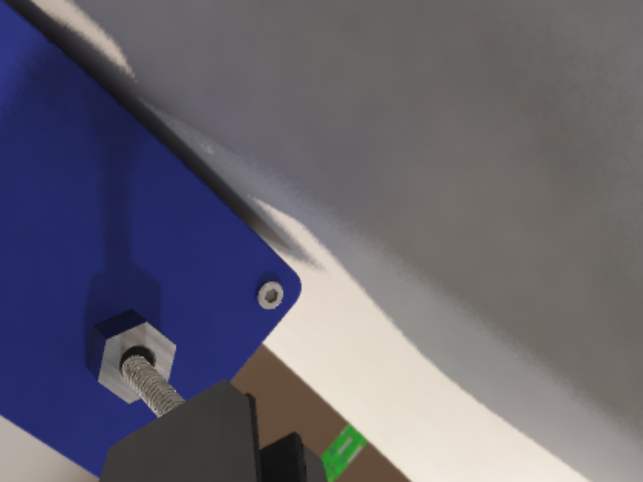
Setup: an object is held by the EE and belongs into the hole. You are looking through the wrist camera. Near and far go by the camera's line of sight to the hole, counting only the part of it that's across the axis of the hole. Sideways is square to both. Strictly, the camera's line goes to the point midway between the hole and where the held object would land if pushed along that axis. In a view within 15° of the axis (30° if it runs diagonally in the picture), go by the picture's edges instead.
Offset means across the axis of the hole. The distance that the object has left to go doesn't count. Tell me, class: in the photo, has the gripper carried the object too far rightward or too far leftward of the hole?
It has carried it too far leftward.

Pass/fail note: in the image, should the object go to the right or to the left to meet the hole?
To the right

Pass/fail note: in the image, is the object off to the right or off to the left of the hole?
Off to the left
